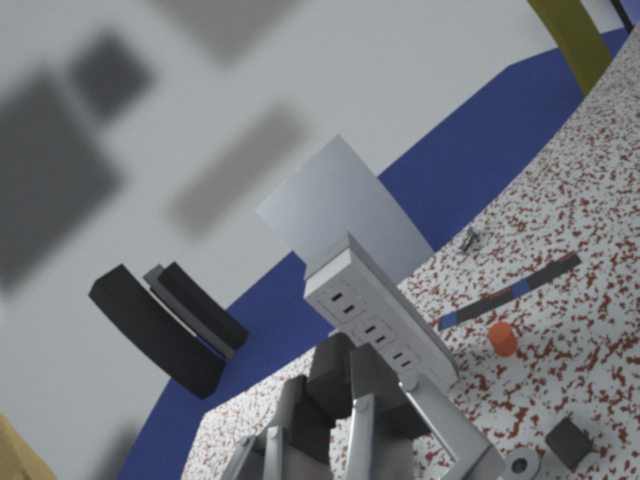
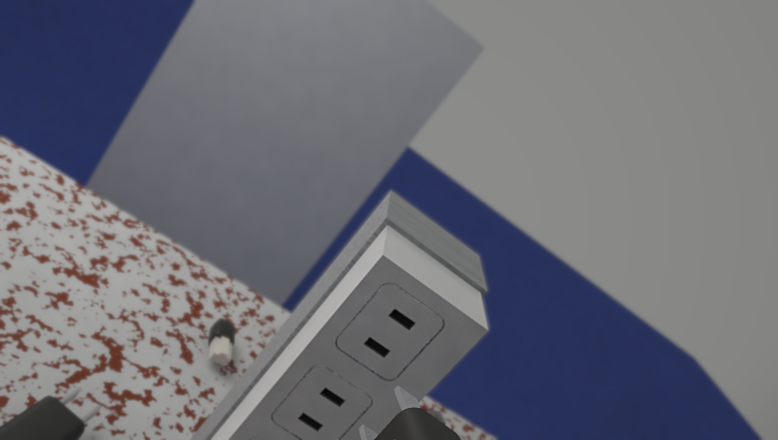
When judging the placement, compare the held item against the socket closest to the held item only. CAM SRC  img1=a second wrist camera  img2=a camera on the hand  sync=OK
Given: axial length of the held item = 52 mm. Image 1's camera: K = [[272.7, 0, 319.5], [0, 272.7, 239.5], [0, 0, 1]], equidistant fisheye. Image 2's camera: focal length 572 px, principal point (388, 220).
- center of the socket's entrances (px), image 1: (343, 303)
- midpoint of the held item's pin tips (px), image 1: (341, 340)
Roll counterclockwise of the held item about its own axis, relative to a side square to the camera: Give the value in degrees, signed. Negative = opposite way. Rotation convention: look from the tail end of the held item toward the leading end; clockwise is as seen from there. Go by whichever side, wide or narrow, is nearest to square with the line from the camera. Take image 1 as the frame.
36
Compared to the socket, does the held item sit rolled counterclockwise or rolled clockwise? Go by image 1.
clockwise
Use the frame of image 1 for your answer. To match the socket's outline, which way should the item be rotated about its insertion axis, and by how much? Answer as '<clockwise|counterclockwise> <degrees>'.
counterclockwise 5
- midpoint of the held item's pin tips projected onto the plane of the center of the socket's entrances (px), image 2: (394, 327)
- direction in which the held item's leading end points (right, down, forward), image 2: [-0.20, -0.25, 0.95]
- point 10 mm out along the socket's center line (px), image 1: (343, 311)
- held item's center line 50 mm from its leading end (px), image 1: (338, 396)
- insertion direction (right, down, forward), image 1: [0.05, -0.34, 0.94]
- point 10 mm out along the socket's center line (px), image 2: (387, 351)
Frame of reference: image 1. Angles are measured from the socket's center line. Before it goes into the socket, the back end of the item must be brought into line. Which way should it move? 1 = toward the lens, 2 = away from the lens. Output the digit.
2
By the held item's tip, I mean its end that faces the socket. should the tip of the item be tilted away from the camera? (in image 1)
no
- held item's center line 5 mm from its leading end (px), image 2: (391, 425)
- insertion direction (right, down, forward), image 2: [0.05, -0.34, 0.94]
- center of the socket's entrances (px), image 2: (389, 333)
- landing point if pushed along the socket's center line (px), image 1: (340, 300)
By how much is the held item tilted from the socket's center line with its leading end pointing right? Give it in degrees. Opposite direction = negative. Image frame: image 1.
1
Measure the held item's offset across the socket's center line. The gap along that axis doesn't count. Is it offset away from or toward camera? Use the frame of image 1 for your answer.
Toward
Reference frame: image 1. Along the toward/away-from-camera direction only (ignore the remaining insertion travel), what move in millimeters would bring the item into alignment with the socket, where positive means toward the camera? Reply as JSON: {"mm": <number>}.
{"mm": -2.1}
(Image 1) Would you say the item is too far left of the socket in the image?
Yes
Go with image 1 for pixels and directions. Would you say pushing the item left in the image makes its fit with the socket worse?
Yes
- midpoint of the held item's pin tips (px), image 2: (387, 412)
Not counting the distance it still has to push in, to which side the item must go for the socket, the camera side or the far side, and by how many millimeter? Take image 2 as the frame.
To the far side, 2.3 mm.
